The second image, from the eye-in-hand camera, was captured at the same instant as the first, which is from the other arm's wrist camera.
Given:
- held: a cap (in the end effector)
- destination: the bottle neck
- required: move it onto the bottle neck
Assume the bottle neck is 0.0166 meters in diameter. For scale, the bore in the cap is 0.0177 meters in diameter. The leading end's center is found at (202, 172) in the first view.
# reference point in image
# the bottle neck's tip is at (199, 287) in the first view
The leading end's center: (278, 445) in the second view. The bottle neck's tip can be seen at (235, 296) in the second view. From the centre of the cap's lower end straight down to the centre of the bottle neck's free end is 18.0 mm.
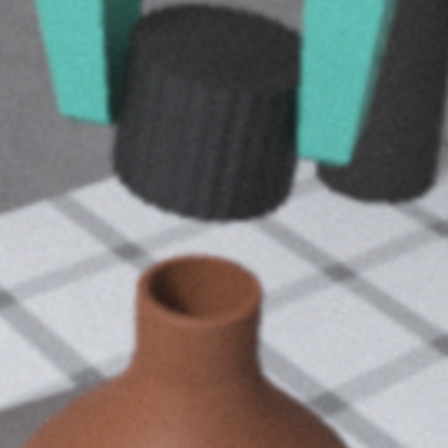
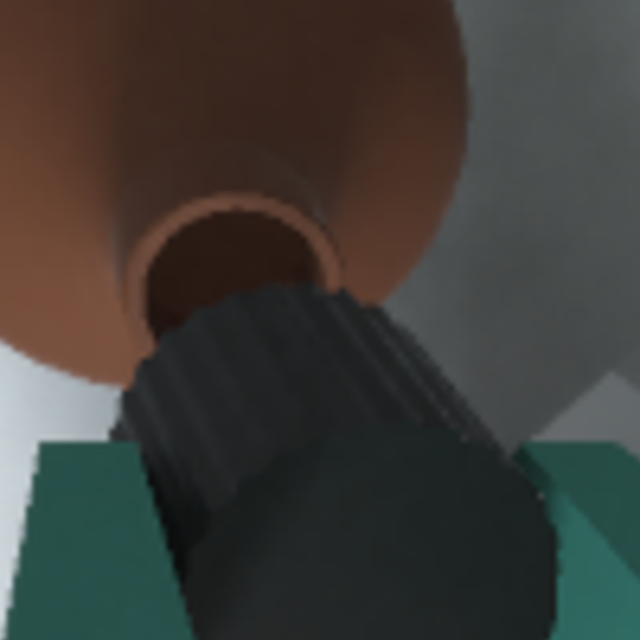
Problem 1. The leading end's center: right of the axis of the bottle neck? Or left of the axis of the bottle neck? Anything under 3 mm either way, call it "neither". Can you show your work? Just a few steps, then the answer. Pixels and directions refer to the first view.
Leading end at (202, 172), bottle neck at (199, 287)
Gap along the axis ≈ 18.0 mm
Pushed straight on, it lands at (196, 294)
Its miss has a component of 2.8 px left
Scale that way ≈ 7.76 px/mm
Offset = 2.8 / 7.76 = 0.4 mm
Answer: neither

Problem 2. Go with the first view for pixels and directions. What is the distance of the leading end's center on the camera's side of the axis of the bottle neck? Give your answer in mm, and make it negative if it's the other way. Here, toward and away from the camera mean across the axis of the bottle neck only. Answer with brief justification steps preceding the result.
The first view: leading end at (202, 172), bottle neck at (199, 287)
The second view: leading end at (278, 445), bottle neck at (235, 296)
Let g be the gap along the axis, d the offset away from the first view's camera, and s the offset to the right in the first view
s ≈ -0.4 mm
In the first view it looks 14.0 mm out along the axis: 0.83 g + 0.55 d = 14.0
In the second view it looks 9.6 mm out along the axis: 0.45 g - 0.89 d + 0.08 s = 9.6
Solving: g = 18.0 mm, d = -1.7 mm
Answer: 1.7

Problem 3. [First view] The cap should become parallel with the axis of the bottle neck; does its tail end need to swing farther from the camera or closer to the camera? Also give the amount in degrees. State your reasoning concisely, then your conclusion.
If it were straight, the cap would be seen about 61° from end-on
It's seen about 59° from end-on
Its tail end leans 61 - 59 = 2° closer to the camera, so its leading end points farther from the camera
Answer: 2° farther

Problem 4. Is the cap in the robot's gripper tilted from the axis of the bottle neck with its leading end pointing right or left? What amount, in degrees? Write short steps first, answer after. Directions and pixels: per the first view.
Leading end at (202, 172)
10 mm back along its center line: (215, 101)
If it were straight, that would be at (205, 99)
The difference has a component of 10.1 px right
At about 8.4 px/mm, that's 10.1 / 8.4 = 1.2 mm
Its tail end leans asin(1.2 / 10) = 7° that way, so its leading end points left
Answer: 7° left
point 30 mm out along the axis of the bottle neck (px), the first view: (209, 78)
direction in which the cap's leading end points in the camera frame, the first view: [-0.18, 0.84, 0.50]
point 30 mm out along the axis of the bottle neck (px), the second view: (313, 524)
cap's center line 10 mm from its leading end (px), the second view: (328, 531)
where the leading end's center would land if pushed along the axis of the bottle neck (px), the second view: (235, 319)
